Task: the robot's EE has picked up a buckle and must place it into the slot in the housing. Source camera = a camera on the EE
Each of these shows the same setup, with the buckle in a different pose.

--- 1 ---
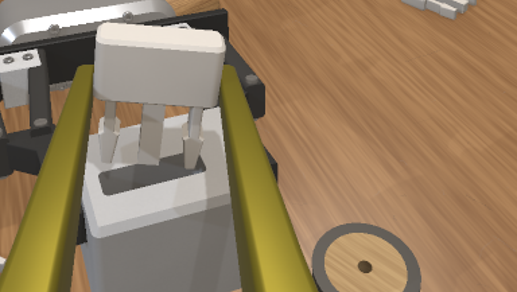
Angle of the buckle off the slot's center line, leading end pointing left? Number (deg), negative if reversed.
5
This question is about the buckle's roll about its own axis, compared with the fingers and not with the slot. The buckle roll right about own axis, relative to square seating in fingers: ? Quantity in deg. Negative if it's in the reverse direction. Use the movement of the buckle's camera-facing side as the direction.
0
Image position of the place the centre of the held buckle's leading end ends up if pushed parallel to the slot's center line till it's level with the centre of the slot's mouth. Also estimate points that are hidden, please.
[148, 163]

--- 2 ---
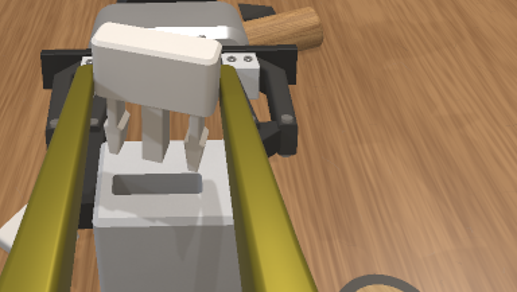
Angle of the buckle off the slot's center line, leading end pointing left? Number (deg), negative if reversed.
1
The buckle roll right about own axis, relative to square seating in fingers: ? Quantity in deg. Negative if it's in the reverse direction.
-16
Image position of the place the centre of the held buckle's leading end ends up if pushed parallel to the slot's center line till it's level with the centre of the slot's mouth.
[158, 218]

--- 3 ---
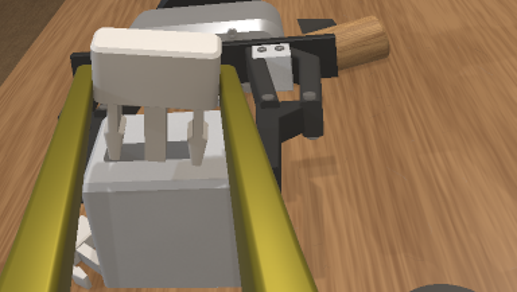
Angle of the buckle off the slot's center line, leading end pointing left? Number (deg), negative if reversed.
8
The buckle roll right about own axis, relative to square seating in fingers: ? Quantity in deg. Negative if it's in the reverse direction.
-5
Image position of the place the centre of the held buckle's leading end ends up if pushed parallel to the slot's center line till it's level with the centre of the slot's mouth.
[160, 176]

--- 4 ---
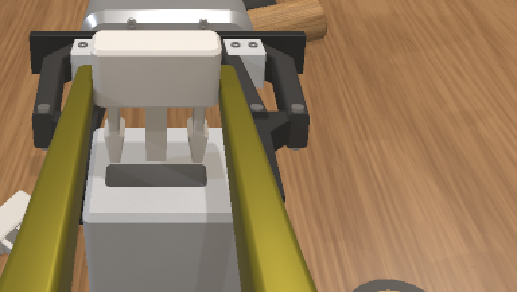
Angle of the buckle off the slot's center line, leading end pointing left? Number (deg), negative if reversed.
0
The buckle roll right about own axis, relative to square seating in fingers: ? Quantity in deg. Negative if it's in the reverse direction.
0
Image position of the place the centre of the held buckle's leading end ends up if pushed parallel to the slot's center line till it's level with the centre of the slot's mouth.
[156, 175]

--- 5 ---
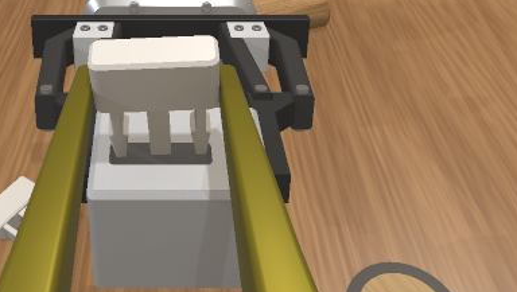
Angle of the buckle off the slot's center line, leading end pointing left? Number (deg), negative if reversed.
-3
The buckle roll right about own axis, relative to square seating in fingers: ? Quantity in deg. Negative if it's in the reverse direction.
0
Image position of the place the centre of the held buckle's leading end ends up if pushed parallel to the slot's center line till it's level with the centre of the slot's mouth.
[160, 147]

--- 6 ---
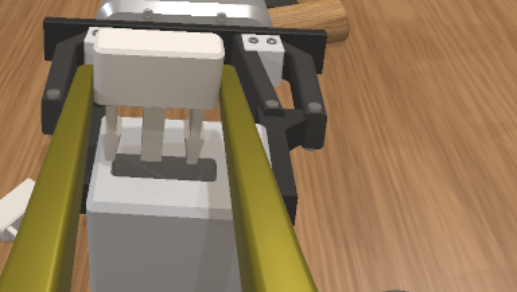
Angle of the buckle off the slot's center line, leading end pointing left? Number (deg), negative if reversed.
2
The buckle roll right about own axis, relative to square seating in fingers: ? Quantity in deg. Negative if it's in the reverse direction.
0
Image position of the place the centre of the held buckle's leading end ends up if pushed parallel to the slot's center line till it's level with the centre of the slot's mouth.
[150, 158]

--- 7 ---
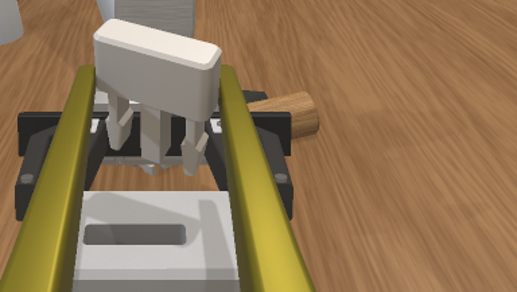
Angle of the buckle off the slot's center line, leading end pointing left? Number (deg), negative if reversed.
0
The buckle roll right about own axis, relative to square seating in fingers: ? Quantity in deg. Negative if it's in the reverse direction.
-25
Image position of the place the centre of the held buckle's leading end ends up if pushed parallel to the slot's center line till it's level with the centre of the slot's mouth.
[156, 223]

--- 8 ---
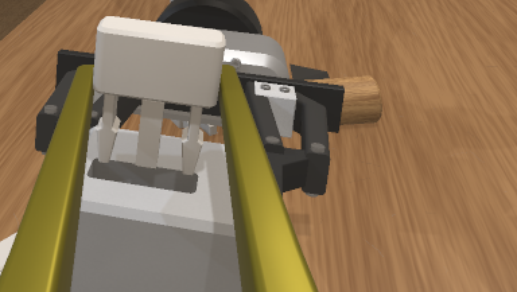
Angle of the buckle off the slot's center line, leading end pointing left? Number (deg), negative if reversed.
3
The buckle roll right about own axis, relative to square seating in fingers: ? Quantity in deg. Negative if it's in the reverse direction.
-5
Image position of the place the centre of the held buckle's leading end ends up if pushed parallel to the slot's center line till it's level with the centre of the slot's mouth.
[146, 166]
